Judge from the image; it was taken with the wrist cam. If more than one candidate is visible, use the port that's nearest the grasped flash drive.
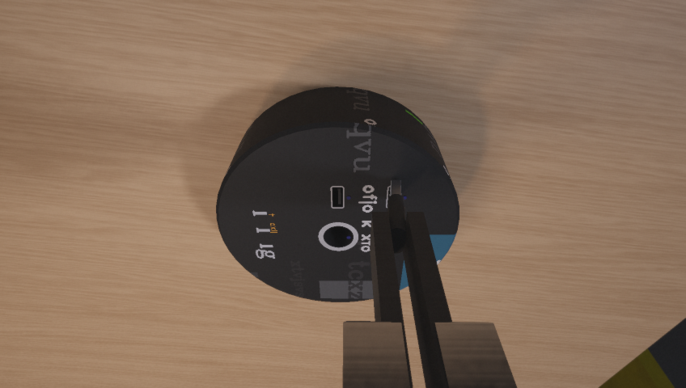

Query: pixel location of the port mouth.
(393, 197)
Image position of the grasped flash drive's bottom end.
(394, 189)
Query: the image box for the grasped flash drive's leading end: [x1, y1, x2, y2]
[389, 179, 400, 199]
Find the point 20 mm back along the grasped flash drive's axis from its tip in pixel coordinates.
(395, 218)
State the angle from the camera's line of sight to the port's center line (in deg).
39
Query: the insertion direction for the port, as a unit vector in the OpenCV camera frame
[0.01, -0.61, 0.79]
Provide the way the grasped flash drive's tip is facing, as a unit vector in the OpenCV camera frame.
[0.10, -0.61, 0.79]
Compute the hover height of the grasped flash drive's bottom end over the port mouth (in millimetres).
1.3
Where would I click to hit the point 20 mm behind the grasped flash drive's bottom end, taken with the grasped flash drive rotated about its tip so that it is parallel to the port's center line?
(399, 218)
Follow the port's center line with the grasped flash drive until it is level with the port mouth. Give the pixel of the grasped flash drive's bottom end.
(394, 188)
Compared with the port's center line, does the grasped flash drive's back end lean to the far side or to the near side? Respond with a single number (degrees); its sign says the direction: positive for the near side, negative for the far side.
1
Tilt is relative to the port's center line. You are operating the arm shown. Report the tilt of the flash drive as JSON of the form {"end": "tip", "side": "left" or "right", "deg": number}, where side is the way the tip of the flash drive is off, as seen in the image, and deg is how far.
{"end": "tip", "side": "right", "deg": 5}
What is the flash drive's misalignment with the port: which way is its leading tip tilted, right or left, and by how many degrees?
Right, 5 degrees
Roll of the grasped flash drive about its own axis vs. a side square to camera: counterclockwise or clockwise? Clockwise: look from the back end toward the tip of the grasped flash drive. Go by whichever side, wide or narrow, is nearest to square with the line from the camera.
clockwise
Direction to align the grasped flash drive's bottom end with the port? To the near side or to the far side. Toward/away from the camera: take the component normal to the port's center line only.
far side
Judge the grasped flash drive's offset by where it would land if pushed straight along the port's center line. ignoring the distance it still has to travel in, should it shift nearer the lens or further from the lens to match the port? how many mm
further from the lens, 5.5 mm
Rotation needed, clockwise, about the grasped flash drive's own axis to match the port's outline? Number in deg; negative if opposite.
0
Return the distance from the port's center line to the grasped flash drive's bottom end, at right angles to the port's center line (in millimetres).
5.7
